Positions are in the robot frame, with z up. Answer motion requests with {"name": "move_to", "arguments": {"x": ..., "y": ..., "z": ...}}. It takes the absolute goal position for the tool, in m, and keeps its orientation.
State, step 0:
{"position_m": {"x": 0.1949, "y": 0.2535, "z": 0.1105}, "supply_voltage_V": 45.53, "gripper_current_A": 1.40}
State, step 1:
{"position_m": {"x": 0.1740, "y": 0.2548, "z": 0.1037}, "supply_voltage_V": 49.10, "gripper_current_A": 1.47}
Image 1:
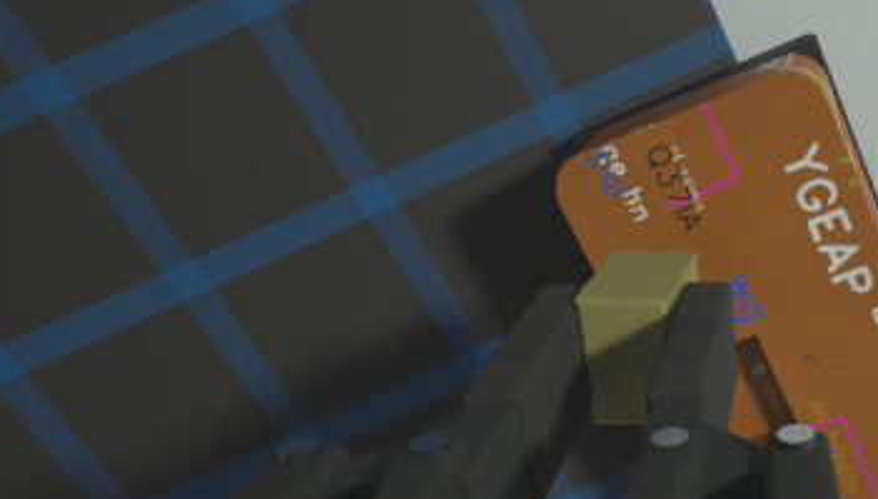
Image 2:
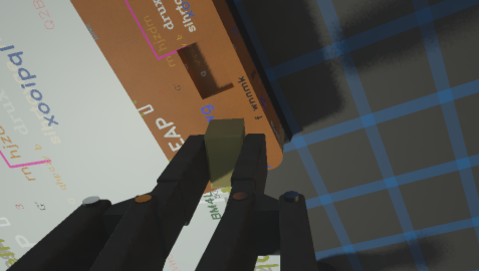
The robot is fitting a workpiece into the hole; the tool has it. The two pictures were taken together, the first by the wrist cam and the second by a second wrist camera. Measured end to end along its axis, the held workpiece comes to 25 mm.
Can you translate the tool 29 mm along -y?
{"name": "move_to", "arguments": {"x": 0.1740, "y": 0.2258, "z": 0.1037}}
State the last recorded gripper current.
1.47 A
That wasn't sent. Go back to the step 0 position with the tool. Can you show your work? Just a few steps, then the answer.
Now at {"x": 0.1740, "y": 0.2548, "z": 0.1037}
Move by {"x": 0.0209, "y": -0.0013, "z": 0.0068}
x: 0.1740 + 0.0209 = 0.1949
y: 0.2548 - 0.0013 = 0.2535
z: 0.1037 + 0.0068 = 0.1105
Final answer: {"name": "move_to", "arguments": {"x": 0.1949, "y": 0.2535, "z": 0.1105}}
